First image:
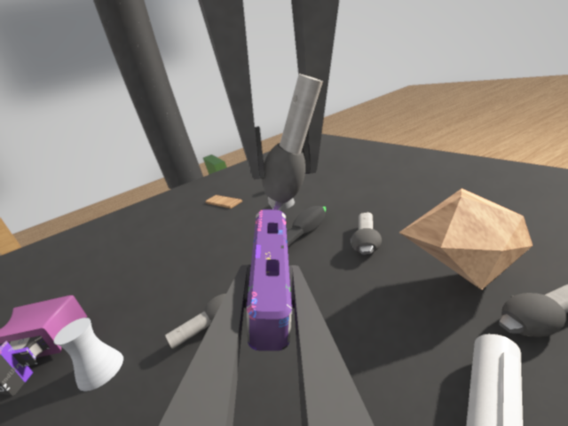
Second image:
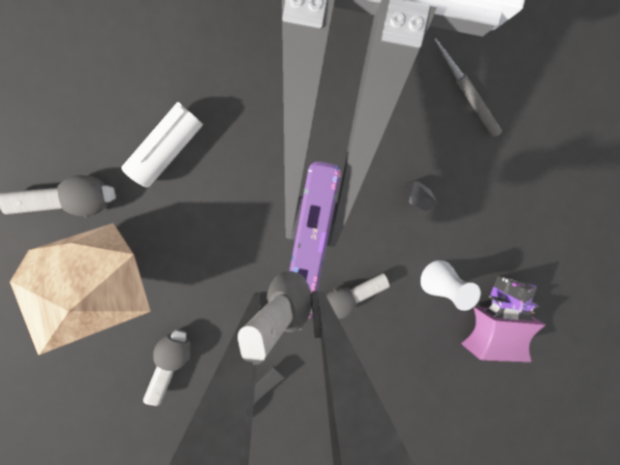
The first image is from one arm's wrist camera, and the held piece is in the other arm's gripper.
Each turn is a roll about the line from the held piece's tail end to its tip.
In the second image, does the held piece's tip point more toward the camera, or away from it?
away
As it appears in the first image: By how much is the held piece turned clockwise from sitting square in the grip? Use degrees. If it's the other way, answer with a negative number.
-11
